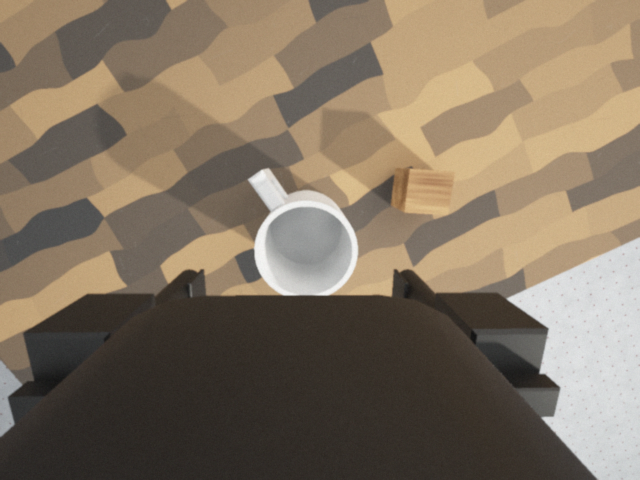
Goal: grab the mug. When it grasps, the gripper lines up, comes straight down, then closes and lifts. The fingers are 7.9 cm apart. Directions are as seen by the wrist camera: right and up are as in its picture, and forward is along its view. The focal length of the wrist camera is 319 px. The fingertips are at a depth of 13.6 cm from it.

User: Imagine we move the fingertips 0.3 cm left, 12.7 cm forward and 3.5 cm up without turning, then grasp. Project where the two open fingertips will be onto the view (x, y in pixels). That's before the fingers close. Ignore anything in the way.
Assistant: (258, 223) and (353, 223)

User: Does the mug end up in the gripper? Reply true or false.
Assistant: true

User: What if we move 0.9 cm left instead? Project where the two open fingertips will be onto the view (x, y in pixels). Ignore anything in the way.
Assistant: (184, 290) and (370, 290)

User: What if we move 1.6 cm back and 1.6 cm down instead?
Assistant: (190, 341) and (401, 339)

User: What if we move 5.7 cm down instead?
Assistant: (206, 425) and (391, 421)

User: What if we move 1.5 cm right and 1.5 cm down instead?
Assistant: (242, 325) and (427, 324)

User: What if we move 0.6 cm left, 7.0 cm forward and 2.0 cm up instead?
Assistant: (235, 241) and (357, 242)

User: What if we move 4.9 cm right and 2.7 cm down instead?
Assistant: (322, 354) and (505, 352)

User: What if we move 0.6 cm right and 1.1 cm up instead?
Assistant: (219, 264) and (404, 264)

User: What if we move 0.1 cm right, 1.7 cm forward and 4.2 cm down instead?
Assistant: (220, 374) and (385, 371)
